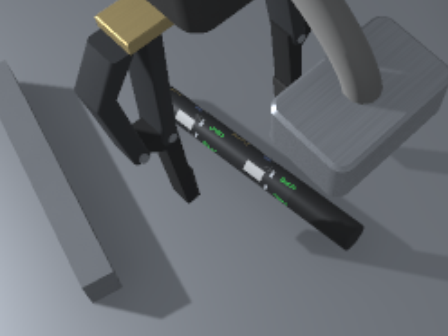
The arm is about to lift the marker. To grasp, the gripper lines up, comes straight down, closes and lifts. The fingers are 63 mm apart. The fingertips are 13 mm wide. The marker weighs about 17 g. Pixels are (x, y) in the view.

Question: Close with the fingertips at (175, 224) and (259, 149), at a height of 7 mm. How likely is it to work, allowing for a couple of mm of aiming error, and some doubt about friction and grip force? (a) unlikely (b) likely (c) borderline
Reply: c
